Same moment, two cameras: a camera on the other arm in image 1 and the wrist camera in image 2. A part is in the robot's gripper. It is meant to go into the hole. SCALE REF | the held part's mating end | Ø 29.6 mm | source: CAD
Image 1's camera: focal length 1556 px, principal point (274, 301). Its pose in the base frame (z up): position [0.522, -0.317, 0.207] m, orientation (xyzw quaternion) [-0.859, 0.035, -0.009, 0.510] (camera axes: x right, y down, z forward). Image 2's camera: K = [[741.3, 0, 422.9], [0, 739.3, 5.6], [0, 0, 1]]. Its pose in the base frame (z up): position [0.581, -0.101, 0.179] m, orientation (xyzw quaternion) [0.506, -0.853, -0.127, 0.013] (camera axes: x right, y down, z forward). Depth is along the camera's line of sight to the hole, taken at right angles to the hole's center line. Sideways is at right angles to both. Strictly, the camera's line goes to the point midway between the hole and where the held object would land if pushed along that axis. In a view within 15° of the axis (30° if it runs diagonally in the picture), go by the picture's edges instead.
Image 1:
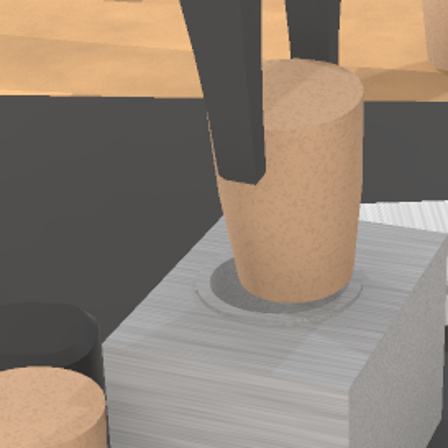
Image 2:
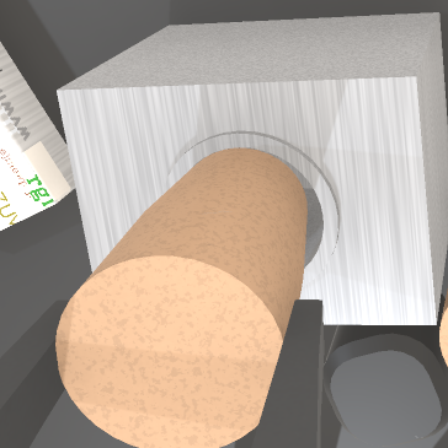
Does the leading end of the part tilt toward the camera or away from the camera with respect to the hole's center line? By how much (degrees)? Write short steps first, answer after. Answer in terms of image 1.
If it were straight, the part would be seen about 63° from end-on
It's seen about 57° from end-on
Its rear end leans 63 - 57 = 6° toward the camera, so its leading end points away from the camera
Answer: 6 degrees away
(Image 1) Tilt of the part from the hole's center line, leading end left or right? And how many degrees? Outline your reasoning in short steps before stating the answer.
Leading end at (296, 270)
30 mm back along its center line: (287, 146)
If it were straight, that would be at (294, 139)
The difference has a component of 6.6 px left
At about 4.94 px/mm, that's 6.6 / 4.94 = 1.3 mm
Its rear end leans asin(1.3 / 30) = 2° that way, so its leading end points right
Answer: 2 degrees right
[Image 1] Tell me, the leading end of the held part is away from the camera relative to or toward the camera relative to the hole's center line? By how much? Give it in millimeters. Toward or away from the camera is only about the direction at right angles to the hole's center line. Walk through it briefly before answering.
Image 1: leading end at (296, 270), hole at (279, 279)
Image 2: leading end at (243, 207), hole at (249, 218)
Let g be the gap along the axis, d the offset away from image 1's camera, and s the offset to the right in image 1
s ≈ 3.6 mm
In image 1 it looks 1.9 mm out along the axis: 0.88 g + 0.47 d = 1.9
In image 2 it looks -2.0 mm across the axis (right is positive): -0.52 d - 0.85 s = -2.0
Solving: g = 3.2 mm, d = -2.0 mm
Answer: 2.0 mm toward
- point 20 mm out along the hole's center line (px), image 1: (277, 195)
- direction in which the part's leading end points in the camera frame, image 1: [0.06, 0.83, 0.56]
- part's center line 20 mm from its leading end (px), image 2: (214, 266)
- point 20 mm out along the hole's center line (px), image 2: (209, 277)
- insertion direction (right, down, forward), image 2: [0.11, -0.23, 0.97]
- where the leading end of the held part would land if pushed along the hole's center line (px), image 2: (249, 199)
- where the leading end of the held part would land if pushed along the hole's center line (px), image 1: (296, 283)
